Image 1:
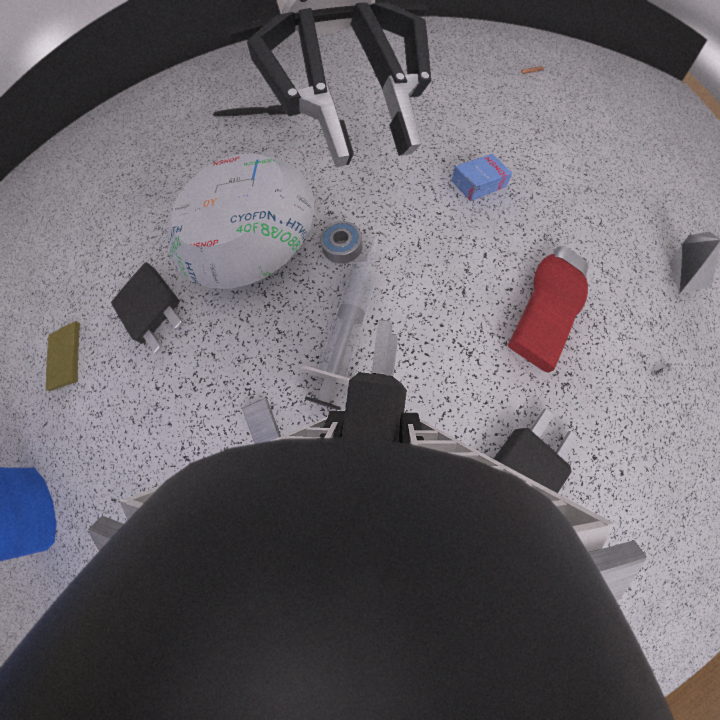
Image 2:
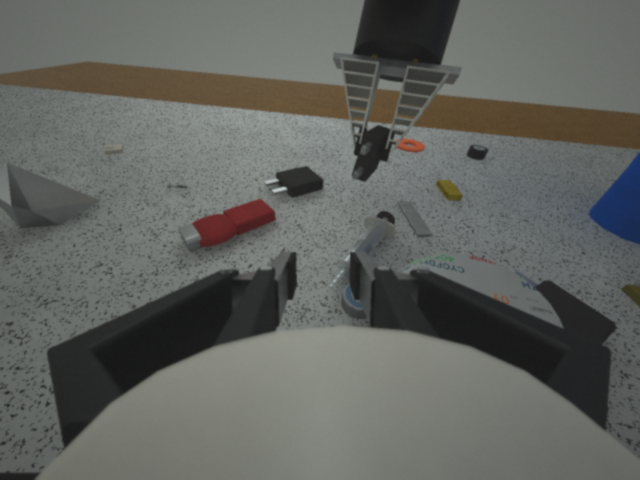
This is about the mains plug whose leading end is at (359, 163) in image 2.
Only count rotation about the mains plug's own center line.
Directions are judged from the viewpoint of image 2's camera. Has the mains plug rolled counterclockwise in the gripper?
No
